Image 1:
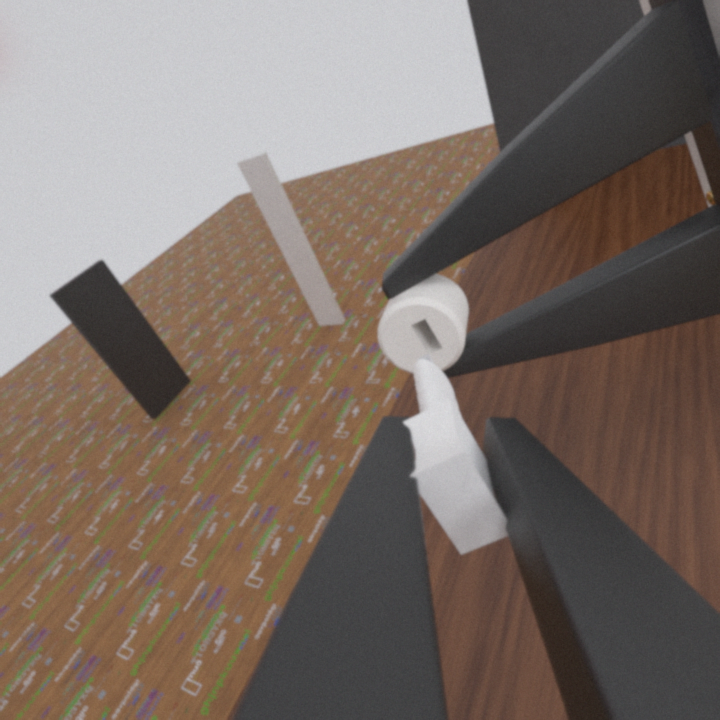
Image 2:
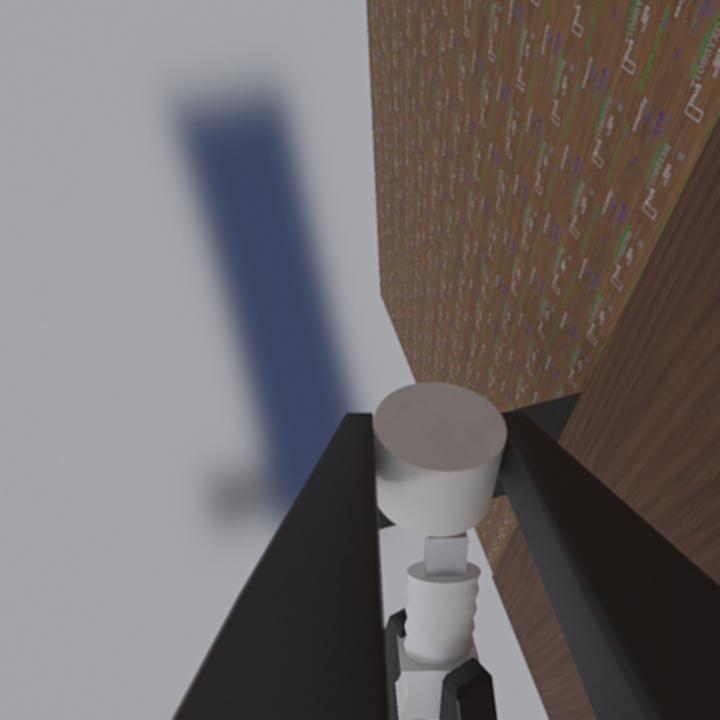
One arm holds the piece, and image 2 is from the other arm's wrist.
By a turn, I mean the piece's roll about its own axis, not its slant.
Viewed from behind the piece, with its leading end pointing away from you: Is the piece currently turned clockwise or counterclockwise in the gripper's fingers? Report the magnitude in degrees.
Counterclockwise, 31°
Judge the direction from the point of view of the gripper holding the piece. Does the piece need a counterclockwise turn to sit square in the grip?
No
